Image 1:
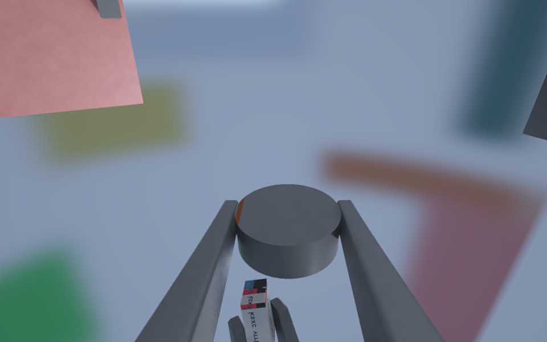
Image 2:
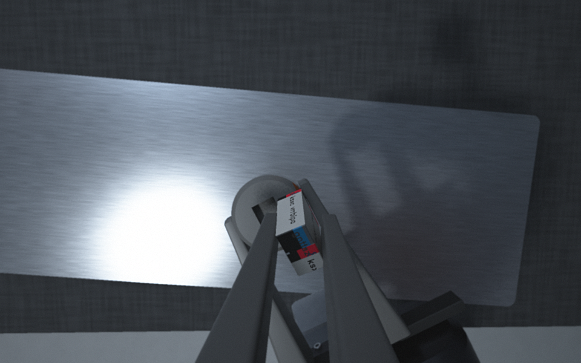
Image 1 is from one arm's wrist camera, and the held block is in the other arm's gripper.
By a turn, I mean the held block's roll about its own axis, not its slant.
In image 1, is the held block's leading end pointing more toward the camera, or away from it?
toward
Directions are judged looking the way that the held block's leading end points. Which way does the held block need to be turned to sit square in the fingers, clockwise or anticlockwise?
clockwise
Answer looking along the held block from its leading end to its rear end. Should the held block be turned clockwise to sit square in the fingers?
no
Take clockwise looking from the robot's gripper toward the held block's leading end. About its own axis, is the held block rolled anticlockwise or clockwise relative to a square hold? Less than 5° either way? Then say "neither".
anticlockwise
